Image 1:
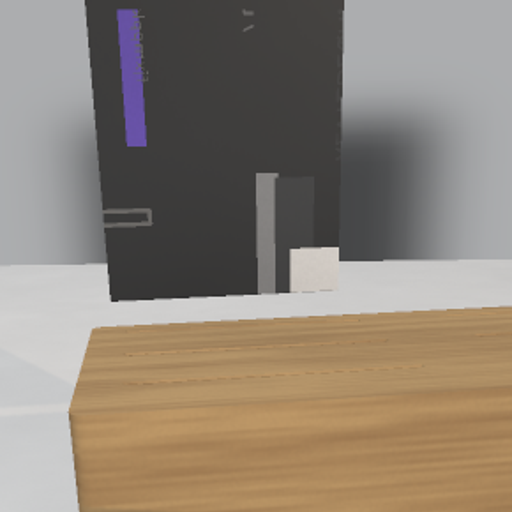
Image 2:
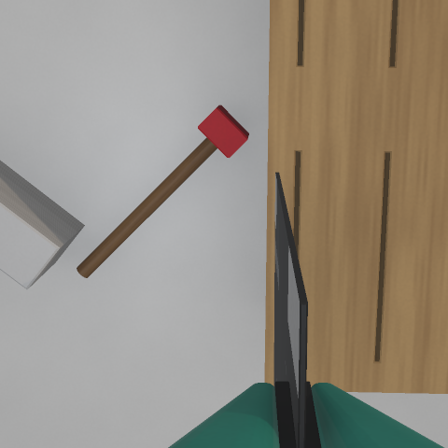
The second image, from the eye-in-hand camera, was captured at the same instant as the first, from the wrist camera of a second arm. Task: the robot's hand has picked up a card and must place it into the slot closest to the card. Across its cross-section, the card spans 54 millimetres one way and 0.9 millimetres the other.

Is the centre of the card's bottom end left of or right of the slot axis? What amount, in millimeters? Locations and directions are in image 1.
Left, 4.3 mm

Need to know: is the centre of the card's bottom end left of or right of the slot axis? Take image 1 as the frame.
Left

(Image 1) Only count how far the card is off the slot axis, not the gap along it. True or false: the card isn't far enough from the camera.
False

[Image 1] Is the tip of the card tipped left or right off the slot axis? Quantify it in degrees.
Left, 0.1°

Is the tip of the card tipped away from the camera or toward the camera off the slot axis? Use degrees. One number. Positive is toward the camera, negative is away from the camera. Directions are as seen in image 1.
-1.3
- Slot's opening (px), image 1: [245, 325]
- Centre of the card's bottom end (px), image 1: [226, 295]
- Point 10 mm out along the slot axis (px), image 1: [244, 282]
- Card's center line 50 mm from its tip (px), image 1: [218, 62]
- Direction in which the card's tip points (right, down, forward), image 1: [0.02, 0.94, 0.35]
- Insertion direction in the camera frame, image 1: [0.02, 0.94, 0.33]
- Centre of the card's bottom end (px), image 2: [276, 282]
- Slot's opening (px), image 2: [295, 259]
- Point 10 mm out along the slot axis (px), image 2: [297, 272]
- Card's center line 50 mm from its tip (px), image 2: [286, 378]
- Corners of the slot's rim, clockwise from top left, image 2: [295, 155], [300, 156], [295, 356], [290, 356]
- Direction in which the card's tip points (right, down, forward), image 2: [0.00, -0.21, 0.98]
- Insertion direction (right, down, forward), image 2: [0.02, -0.21, 0.98]
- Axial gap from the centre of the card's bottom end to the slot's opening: 6.4 mm
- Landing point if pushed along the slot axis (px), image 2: [276, 273]
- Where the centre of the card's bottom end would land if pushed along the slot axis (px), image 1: [227, 322]

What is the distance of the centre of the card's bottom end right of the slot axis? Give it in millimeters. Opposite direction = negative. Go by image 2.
-5.1
